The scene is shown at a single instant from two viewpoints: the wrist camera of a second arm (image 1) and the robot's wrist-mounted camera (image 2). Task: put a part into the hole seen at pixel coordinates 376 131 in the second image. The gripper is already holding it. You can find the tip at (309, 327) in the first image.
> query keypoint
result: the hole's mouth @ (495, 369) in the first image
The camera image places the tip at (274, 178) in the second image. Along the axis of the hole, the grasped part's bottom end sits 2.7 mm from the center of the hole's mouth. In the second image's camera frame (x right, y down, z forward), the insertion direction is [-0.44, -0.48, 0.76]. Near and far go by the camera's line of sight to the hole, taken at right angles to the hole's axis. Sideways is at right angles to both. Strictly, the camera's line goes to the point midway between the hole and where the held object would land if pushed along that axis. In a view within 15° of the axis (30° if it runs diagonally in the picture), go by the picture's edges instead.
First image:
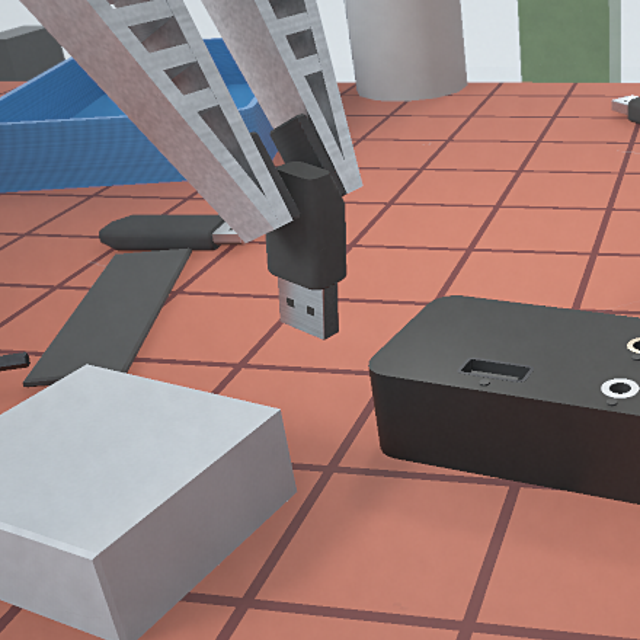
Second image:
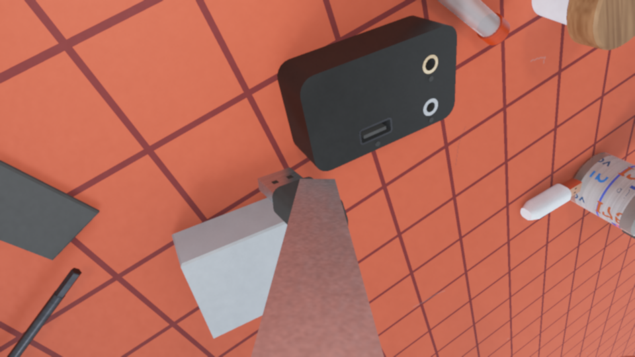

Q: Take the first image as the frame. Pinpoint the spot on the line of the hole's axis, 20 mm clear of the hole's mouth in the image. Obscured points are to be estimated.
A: (488, 272)
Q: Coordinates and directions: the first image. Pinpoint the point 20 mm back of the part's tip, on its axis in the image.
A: (305, 236)
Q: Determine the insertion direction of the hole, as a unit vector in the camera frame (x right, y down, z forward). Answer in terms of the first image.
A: [0.04, 0.88, 0.48]
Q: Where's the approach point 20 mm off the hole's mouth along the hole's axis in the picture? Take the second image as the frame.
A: (410, 155)
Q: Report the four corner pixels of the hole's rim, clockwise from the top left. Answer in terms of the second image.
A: (360, 131), (390, 118), (390, 130), (362, 143)
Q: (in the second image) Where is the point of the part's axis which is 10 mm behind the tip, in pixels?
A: (289, 191)
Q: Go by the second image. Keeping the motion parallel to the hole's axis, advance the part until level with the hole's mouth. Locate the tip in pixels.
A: (271, 174)
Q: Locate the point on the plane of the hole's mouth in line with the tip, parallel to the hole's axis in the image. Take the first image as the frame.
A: (311, 339)
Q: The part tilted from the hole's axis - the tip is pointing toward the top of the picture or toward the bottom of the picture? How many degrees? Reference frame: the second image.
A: 7° down
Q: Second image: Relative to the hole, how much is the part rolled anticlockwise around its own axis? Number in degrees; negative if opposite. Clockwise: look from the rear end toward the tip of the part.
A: -11
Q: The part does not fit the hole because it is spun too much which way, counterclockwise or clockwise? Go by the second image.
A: clockwise
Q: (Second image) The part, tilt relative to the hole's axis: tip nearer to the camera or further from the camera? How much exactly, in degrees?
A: 3° nearer
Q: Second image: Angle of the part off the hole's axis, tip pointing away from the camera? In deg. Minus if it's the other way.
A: -3
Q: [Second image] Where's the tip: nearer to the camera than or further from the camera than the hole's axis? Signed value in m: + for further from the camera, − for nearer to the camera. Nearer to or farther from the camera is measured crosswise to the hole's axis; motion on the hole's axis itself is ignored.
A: -0.0209
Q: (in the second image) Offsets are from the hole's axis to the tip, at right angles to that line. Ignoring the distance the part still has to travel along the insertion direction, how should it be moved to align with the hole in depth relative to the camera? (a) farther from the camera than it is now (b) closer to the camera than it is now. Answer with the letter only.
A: a
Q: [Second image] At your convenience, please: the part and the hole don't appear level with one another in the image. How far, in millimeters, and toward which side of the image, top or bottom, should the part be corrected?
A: Toward the top, 35.5 mm
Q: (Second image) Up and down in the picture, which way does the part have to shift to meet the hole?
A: Up
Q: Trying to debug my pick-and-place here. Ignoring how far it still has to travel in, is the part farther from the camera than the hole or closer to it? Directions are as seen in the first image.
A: Farther
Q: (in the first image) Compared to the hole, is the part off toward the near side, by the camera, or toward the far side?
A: Toward the far side, 22.1 mm.
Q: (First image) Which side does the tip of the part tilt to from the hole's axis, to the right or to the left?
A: left
